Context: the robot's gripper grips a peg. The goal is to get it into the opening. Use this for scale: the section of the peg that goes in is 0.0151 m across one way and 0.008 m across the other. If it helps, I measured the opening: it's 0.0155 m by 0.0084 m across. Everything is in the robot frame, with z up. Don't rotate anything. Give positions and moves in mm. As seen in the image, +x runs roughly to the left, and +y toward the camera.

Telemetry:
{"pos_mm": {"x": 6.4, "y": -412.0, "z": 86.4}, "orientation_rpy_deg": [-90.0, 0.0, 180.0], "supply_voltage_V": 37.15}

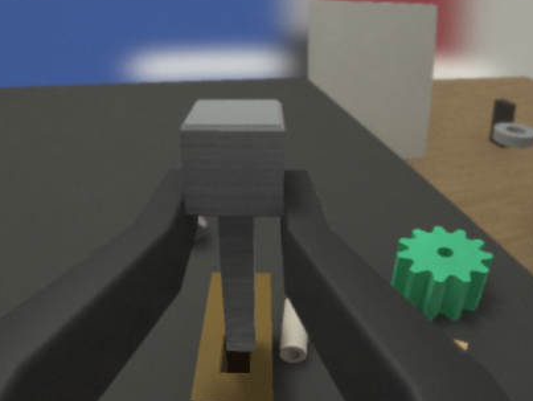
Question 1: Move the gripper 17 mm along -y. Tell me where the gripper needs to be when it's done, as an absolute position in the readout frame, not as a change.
{"x": 6.4, "y": -429.0, "z": 86.4}
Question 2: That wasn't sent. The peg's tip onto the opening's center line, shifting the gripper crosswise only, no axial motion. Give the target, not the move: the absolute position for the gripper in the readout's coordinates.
{"x": 8.4, "y": -411.3, "z": 86.4}
